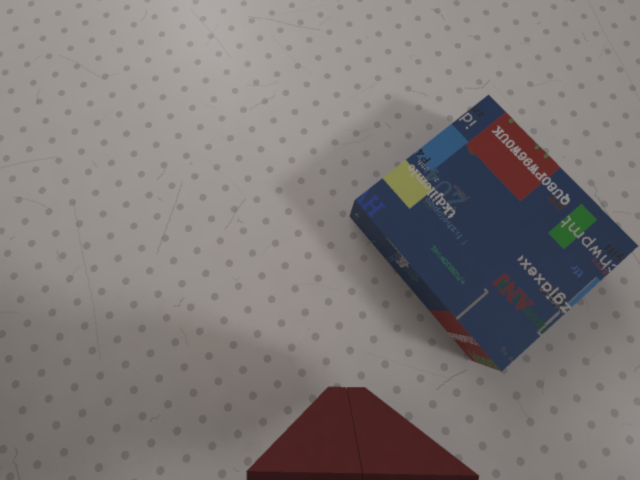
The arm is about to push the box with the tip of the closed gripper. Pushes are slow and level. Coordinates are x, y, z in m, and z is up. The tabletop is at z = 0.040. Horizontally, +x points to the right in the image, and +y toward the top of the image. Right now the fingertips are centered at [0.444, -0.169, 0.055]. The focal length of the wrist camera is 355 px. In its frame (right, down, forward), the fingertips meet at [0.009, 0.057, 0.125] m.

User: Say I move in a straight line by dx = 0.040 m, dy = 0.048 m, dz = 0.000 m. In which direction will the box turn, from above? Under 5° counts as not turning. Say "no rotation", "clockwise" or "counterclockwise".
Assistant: no rotation

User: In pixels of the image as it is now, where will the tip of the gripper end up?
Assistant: [451, 266]

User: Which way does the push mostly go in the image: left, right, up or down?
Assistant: up

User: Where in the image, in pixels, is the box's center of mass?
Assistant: [480, 229]

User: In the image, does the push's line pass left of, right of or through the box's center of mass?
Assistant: Through it

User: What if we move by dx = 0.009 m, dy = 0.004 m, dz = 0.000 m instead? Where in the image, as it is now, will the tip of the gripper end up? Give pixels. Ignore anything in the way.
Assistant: [370, 390]

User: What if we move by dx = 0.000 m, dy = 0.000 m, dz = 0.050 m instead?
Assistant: [362, 465]
